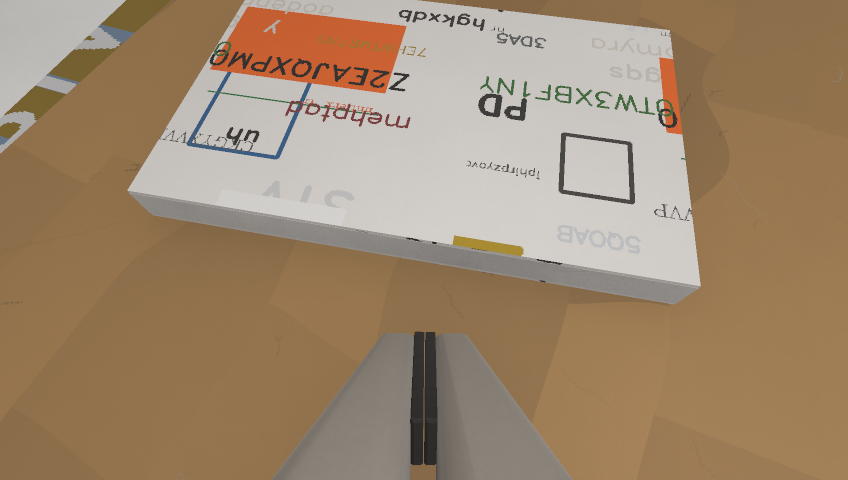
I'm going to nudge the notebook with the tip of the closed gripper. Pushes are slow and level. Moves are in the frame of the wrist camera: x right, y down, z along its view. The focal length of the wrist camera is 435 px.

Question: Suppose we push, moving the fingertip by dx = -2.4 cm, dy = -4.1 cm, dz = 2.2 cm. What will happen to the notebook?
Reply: It slides, and turns clockwise by about 15° (seen from above).

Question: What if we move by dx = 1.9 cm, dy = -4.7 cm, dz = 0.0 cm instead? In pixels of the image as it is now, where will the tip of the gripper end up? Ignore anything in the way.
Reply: (517, 122)

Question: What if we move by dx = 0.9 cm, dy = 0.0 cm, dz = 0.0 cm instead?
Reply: (466, 350)
